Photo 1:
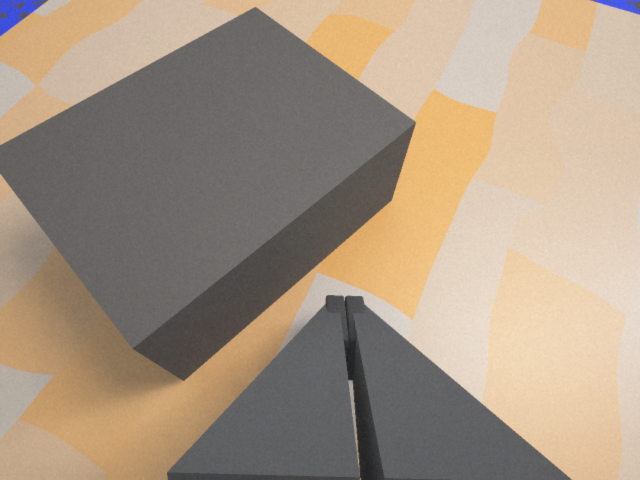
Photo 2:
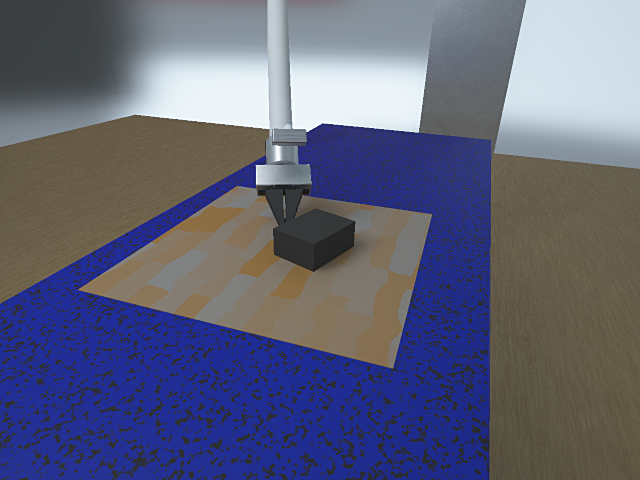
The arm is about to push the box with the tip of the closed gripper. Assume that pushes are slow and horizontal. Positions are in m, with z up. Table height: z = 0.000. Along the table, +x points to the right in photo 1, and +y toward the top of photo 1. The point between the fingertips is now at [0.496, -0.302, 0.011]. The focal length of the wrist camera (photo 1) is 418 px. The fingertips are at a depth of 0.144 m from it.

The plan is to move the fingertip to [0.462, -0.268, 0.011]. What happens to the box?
It slides along with almost no turn.
